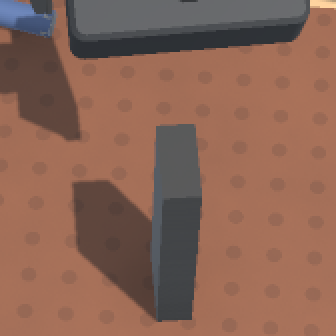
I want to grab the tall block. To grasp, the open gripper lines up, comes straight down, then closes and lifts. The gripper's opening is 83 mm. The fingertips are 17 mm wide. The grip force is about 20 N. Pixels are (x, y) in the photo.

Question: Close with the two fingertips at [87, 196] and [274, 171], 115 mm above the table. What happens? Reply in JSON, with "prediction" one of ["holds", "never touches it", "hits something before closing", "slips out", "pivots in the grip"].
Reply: {"prediction": "holds"}
